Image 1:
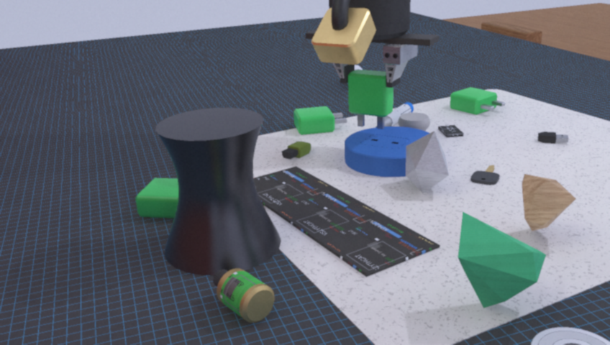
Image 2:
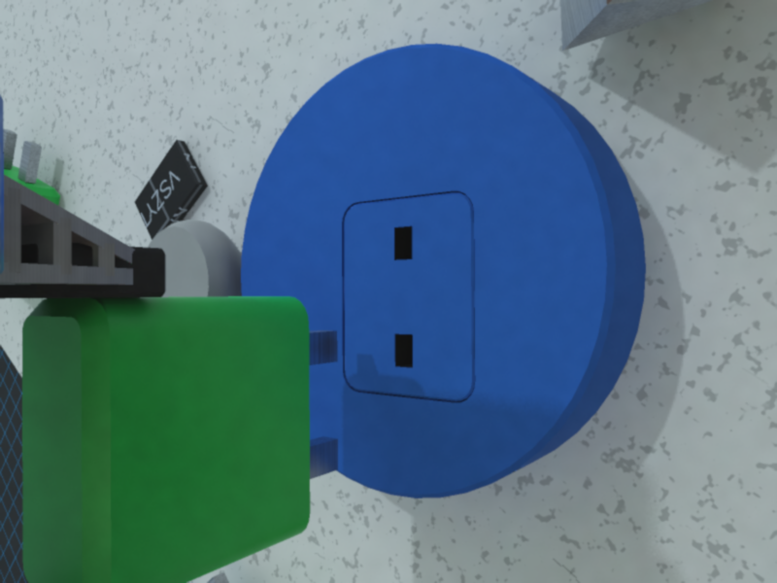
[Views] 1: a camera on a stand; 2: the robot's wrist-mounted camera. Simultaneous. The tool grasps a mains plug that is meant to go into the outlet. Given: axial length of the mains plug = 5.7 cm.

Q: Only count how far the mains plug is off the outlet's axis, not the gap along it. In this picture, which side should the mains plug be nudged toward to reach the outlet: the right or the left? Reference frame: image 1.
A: It should be nudged toward the right.
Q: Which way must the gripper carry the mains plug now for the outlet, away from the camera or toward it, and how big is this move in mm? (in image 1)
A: Toward the camera, 20.0 mm.
